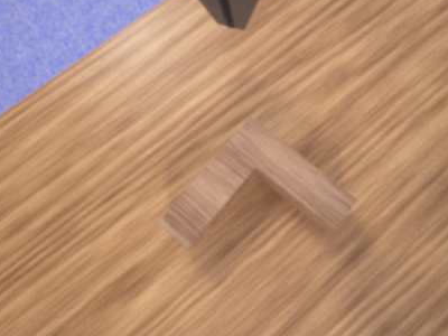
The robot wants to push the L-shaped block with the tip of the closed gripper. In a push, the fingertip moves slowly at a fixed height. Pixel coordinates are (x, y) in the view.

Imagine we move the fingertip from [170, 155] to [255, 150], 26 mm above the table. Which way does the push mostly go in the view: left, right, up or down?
right

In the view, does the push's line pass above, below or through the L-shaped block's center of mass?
Above it

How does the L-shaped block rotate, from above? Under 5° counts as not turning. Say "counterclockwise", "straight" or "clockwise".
clockwise
